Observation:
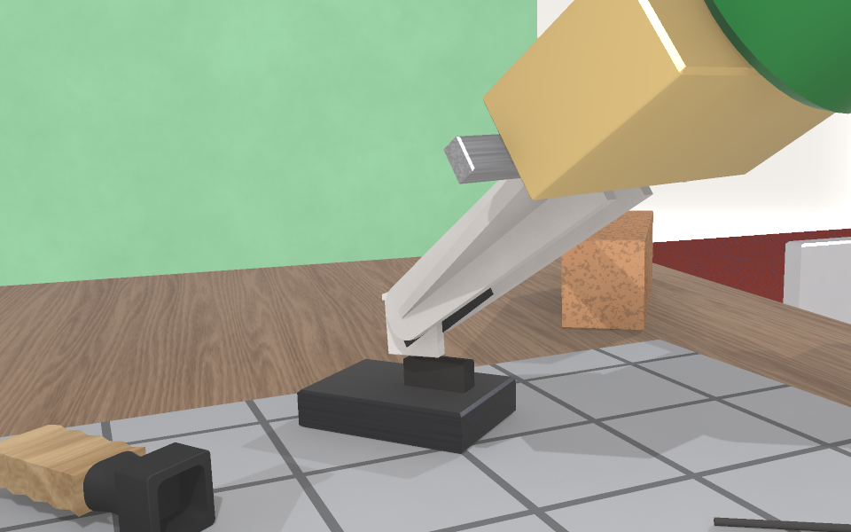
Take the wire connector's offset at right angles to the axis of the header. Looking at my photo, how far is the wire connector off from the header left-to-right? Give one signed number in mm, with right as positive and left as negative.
-7 mm
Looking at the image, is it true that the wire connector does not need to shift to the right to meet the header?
No
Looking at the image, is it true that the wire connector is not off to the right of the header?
Yes
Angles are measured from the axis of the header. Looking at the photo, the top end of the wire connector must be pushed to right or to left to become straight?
right
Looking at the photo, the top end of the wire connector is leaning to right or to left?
left
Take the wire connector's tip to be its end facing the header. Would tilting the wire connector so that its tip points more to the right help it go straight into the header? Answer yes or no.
no
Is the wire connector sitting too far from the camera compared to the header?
No
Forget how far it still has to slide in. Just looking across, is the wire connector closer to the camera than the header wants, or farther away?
closer
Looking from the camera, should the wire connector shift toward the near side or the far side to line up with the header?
Far side
